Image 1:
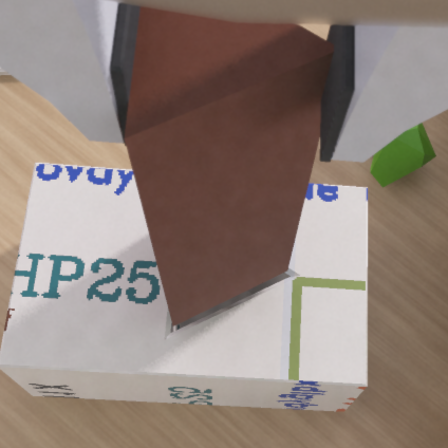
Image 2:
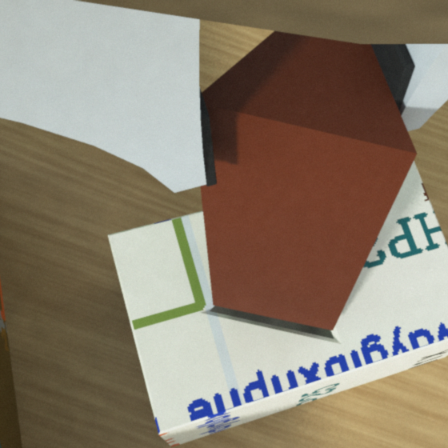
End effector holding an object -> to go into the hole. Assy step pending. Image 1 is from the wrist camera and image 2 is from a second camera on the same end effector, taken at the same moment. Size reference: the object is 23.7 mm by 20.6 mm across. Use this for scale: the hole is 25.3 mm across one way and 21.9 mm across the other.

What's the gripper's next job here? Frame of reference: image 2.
It's lined up and straight, so push it straight in.
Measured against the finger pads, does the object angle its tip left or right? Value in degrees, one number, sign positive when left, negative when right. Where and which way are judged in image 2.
1
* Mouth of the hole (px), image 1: [215, 269]
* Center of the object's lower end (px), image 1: [215, 266]
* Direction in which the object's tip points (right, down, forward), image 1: [-0.10, 0.35, 0.93]
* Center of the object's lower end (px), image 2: [280, 285]
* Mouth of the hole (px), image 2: [280, 289]
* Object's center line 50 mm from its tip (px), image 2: [300, 171]
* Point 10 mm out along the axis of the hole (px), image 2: [283, 274]
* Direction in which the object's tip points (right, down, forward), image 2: [-0.15, 0.36, 0.92]
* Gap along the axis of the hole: 2.3 mm
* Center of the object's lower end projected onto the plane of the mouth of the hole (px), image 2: [280, 288]
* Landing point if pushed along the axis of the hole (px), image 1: [215, 270]
